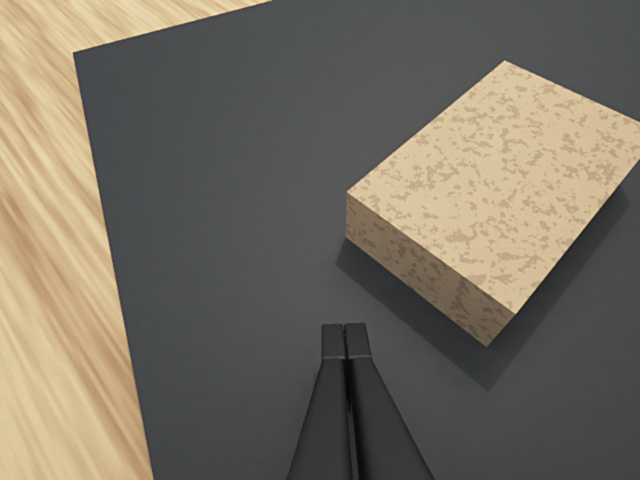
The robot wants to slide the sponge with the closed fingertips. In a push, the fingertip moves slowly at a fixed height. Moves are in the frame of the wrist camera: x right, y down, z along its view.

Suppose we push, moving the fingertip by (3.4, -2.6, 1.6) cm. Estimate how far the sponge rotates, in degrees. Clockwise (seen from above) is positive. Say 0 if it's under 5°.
0

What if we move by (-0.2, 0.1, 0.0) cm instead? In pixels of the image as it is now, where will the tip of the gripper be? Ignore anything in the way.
(337, 352)

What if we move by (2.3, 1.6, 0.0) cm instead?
(421, 402)

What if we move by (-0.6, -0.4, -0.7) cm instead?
(325, 340)

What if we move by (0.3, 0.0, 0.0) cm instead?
(353, 349)

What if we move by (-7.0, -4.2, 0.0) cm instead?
(111, 210)

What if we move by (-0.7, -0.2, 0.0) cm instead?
(321, 340)

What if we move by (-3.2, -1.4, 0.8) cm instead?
(244, 299)
